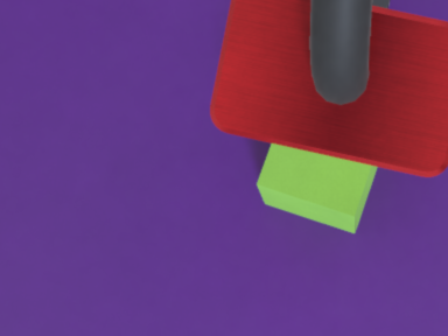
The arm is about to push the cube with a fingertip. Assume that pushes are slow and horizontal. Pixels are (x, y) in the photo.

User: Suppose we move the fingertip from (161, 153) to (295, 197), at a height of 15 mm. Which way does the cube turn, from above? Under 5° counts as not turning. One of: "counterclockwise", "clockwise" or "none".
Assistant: counterclockwise
